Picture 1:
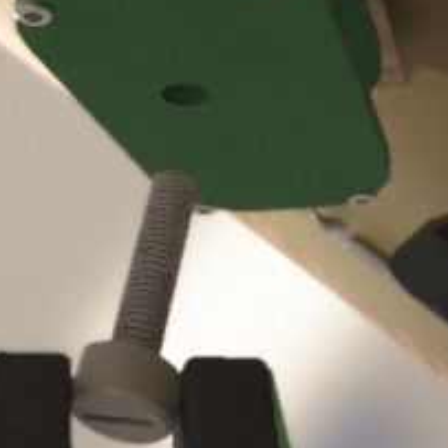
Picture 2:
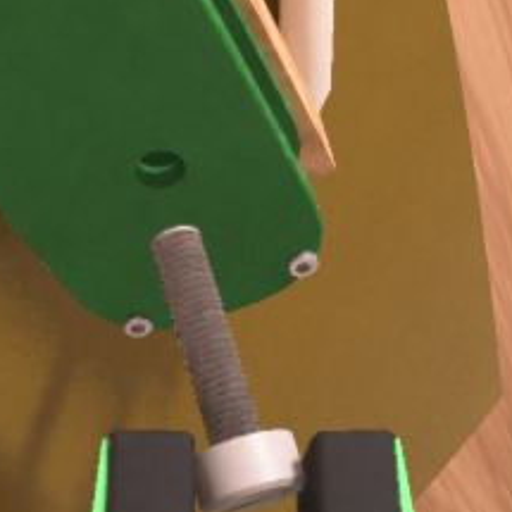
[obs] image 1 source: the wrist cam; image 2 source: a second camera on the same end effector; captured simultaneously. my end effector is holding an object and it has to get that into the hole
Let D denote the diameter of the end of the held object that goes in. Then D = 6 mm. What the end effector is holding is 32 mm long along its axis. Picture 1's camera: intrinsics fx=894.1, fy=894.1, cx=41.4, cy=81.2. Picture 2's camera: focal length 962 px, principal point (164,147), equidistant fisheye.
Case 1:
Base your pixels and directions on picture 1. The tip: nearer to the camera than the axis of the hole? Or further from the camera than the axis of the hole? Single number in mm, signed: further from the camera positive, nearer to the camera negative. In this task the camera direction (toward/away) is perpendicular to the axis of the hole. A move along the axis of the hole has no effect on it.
0

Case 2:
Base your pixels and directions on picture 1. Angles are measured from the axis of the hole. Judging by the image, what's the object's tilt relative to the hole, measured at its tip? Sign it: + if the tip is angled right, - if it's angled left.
9°

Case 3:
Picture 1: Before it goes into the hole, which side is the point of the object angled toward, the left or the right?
It's angled toward the right.

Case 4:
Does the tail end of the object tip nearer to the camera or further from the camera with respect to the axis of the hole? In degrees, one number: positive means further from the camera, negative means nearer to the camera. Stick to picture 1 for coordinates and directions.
-17

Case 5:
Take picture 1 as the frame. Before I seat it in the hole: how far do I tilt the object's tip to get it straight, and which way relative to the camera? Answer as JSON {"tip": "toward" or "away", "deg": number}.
{"tip": "toward", "deg": 17}
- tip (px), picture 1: (175,184)
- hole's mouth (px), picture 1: (185,95)
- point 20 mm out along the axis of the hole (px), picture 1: (180,240)
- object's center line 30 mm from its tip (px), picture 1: (121,403)
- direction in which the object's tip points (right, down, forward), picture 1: [0.29, -0.69, 0.67]
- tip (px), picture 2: (174,238)
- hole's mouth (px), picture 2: (160,169)
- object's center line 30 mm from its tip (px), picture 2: (250,485)
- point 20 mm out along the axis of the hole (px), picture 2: (172,290)
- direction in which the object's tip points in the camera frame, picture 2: [-0.26, -0.81, 0.53]
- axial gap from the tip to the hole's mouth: 13 mm
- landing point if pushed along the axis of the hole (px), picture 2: (166,166)
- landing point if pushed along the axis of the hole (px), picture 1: (178,96)
